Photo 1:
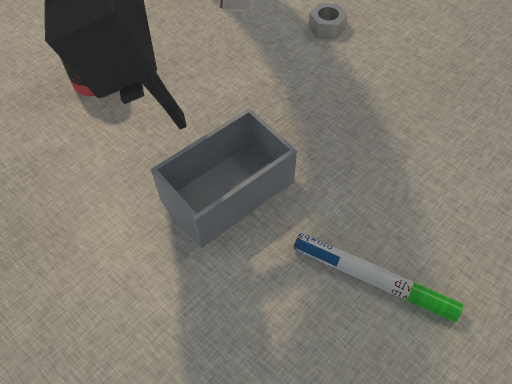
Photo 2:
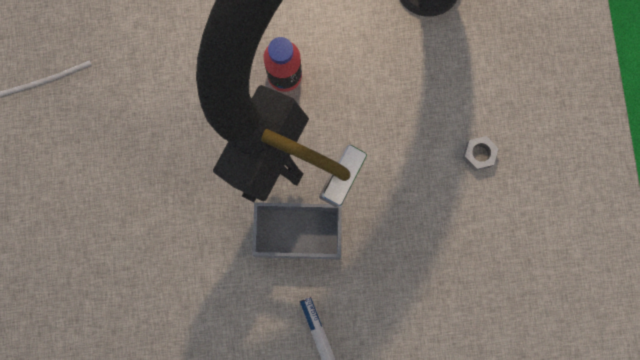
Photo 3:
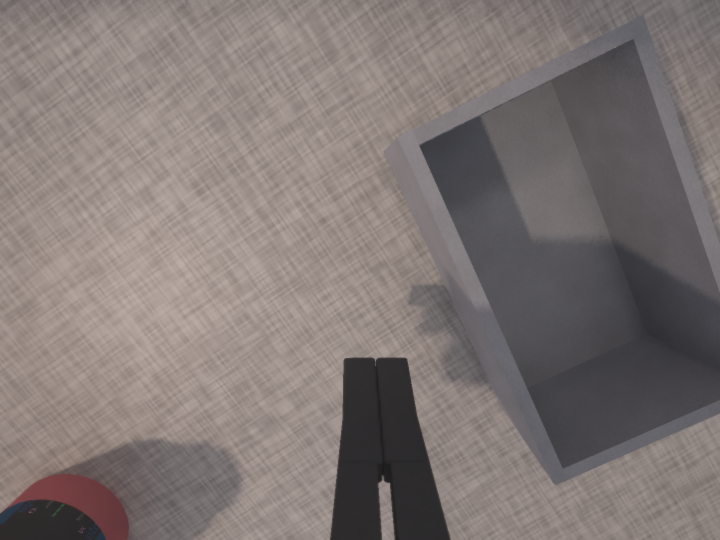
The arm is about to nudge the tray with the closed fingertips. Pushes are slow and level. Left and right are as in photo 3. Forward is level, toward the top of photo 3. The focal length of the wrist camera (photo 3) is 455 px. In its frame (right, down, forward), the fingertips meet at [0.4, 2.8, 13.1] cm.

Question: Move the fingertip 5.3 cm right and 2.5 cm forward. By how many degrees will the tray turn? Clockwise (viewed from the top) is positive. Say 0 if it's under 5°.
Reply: 0

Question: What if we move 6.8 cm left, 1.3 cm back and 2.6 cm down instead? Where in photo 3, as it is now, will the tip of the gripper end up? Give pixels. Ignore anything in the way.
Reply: [175, 375]

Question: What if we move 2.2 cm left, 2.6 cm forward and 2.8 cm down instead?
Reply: [304, 263]
